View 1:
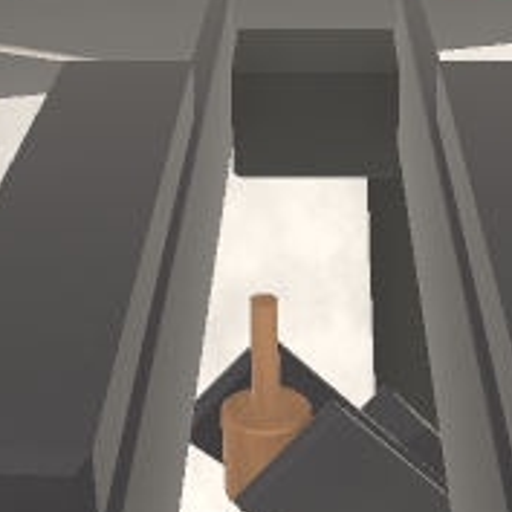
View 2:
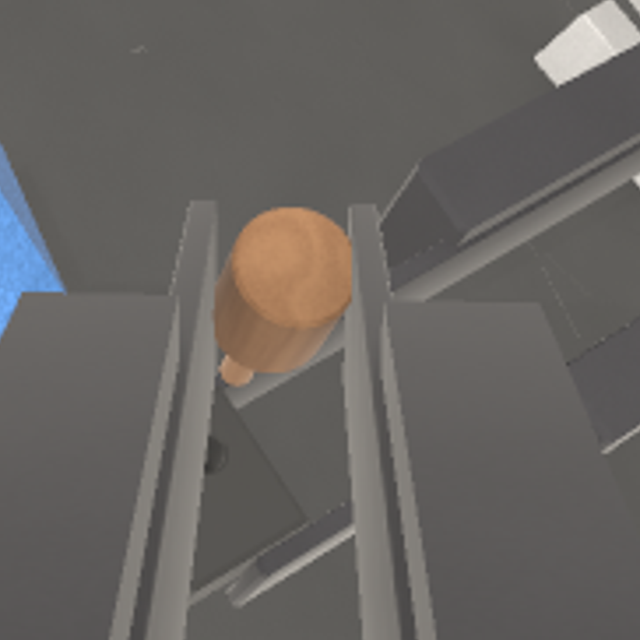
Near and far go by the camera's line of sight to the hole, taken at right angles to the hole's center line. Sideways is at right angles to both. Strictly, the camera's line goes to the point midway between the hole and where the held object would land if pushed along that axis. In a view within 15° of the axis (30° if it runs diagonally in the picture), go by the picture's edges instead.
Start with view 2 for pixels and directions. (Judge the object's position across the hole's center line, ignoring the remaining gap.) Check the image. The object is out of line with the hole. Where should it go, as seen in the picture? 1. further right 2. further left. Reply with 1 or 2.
1
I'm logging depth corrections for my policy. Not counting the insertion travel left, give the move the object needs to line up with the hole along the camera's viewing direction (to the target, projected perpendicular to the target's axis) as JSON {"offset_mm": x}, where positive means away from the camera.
{"offset_mm": -4}
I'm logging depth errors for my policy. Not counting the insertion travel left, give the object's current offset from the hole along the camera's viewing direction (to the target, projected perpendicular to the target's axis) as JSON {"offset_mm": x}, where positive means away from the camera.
{"offset_mm": 4}
